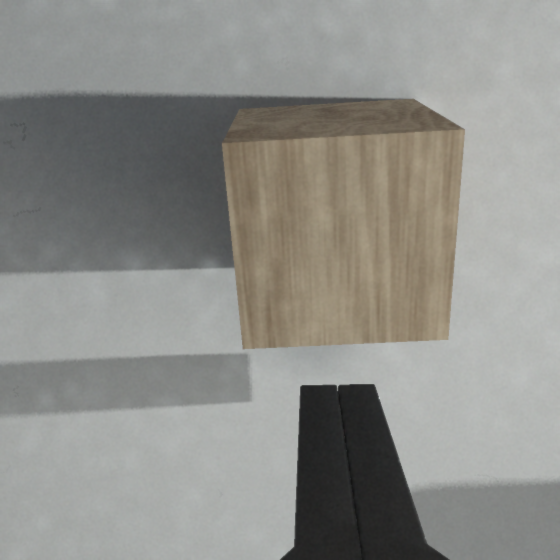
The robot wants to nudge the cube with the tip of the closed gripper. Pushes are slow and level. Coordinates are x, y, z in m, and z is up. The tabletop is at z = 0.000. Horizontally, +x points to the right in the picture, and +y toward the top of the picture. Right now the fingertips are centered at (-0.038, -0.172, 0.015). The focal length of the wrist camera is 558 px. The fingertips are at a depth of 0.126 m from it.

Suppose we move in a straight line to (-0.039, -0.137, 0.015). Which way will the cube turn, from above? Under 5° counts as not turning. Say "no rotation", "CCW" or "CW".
no rotation
